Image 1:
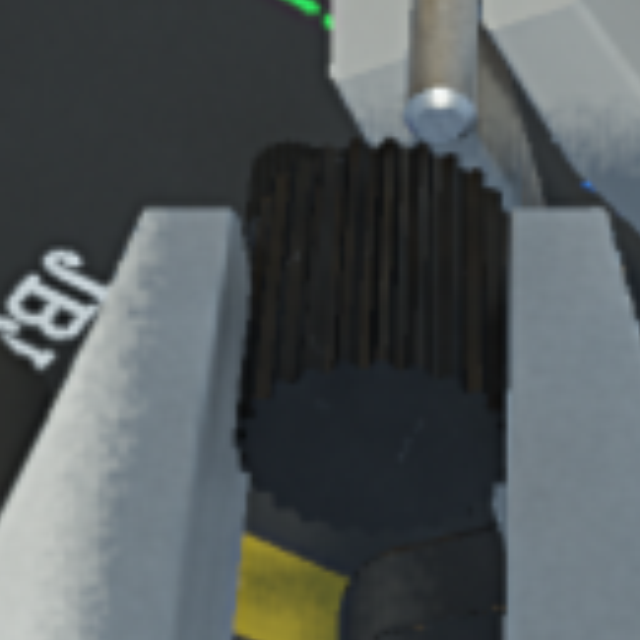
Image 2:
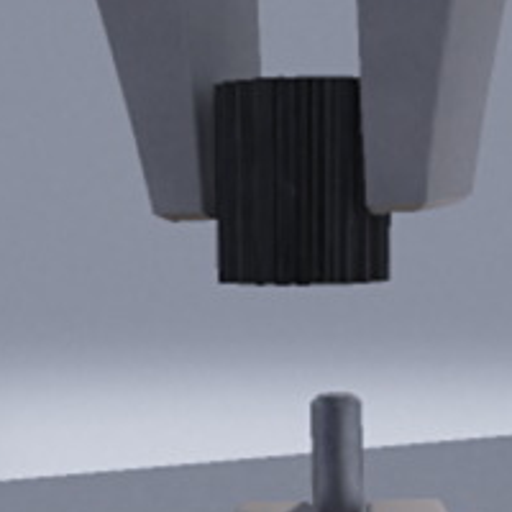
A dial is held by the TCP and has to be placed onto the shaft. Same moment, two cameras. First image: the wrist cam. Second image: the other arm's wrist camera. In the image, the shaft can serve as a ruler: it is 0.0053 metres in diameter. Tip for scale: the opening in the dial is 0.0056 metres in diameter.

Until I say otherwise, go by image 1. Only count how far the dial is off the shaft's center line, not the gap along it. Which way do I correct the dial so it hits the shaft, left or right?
right
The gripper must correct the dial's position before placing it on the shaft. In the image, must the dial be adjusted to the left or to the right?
To the right
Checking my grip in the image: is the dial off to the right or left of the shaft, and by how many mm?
Left, 3 mm
